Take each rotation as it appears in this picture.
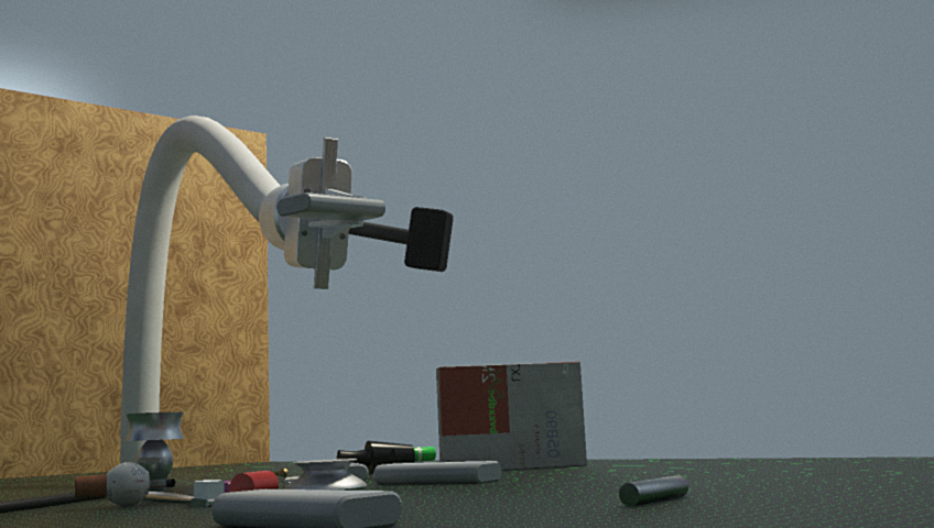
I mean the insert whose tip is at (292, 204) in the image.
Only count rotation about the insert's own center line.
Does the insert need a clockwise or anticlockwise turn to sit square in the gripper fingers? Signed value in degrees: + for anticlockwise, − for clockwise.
-10
